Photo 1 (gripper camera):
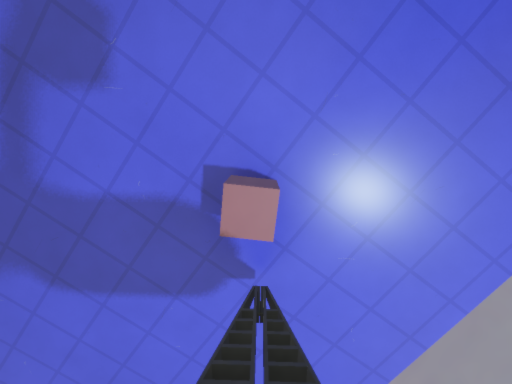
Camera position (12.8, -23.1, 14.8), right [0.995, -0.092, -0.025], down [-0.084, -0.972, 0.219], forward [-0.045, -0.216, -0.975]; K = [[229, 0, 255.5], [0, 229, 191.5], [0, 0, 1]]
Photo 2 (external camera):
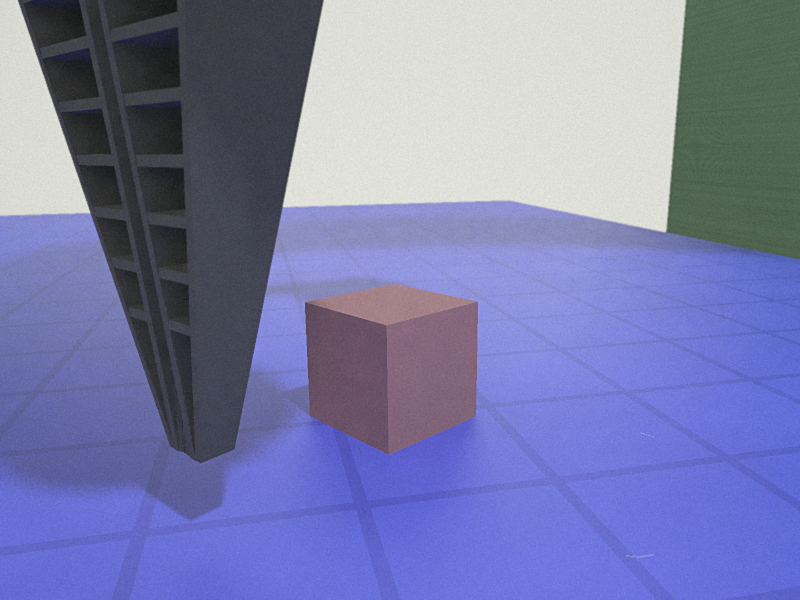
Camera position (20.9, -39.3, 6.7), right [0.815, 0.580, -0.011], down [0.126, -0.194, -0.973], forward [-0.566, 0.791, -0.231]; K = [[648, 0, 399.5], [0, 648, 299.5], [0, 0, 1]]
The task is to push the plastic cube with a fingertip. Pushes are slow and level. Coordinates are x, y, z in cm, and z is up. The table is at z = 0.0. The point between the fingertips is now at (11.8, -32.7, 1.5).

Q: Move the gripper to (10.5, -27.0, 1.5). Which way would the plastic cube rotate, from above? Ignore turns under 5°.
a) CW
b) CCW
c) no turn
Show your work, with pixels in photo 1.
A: The push goes from (260, 290) to (230, 208).
In photo 1, it goes mostly up.
The center of mass is at (250, 205).
The push's line passes left of the center of mass.
Pushing up, left of the center of mass, turns it clockwise.
Answer: a

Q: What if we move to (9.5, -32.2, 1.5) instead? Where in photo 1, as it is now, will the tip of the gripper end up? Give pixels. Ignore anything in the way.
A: (224, 285)
